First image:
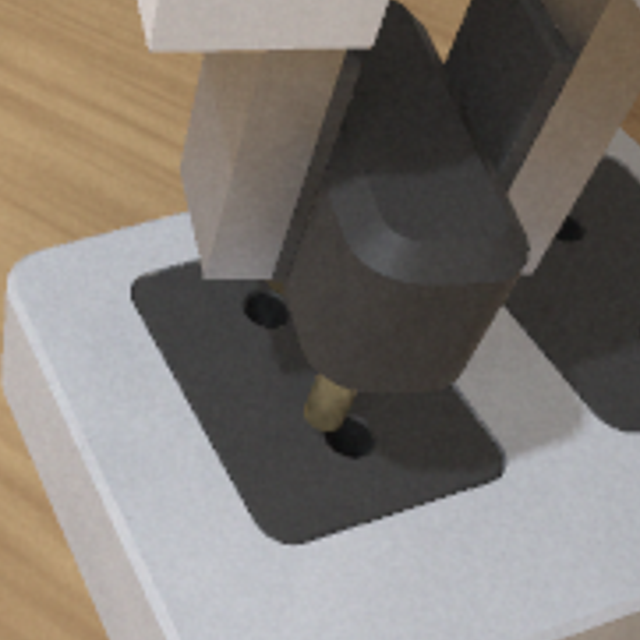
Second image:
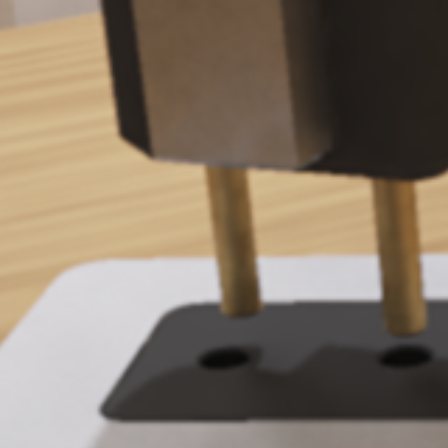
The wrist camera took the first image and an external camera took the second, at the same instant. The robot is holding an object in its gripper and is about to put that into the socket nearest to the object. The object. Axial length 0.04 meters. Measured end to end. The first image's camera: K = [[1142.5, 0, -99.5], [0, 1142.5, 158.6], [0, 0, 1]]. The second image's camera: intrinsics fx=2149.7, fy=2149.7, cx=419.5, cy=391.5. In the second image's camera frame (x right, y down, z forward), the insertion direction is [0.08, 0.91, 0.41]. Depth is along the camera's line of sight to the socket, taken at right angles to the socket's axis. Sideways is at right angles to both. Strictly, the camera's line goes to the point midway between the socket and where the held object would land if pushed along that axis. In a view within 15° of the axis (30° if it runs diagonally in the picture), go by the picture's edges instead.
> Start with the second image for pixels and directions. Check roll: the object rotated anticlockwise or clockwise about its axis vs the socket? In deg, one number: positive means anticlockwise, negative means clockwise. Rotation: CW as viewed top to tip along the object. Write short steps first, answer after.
Across its tip, its midline runs from [225, 310] to [424, 332]
Matched to the socket, that would run from [213, 322] to [434, 319]
So it's rolled about 17° clockwise
Answer: -17
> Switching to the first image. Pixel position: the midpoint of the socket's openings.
[306, 369]
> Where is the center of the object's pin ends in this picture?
[302, 347]
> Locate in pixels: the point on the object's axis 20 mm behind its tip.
[343, 240]
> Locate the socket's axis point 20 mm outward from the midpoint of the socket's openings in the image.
[347, 267]
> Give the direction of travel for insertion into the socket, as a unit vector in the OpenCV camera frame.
[0.03, 0.69, 0.72]
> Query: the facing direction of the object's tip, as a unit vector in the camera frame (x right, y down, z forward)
[0.03, 0.69, 0.72]
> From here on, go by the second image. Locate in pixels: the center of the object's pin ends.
[322, 321]
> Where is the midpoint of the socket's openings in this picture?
[314, 356]
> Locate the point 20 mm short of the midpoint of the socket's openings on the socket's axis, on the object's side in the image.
[295, 171]
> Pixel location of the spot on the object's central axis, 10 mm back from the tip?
[313, 229]
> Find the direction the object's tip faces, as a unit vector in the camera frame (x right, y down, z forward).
[0.08, 0.91, 0.41]
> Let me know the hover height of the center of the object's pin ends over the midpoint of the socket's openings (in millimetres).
3.6
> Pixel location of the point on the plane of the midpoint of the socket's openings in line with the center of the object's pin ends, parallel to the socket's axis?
[326, 353]
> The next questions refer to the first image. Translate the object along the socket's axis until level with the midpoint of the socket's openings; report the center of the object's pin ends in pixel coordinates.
[295, 363]
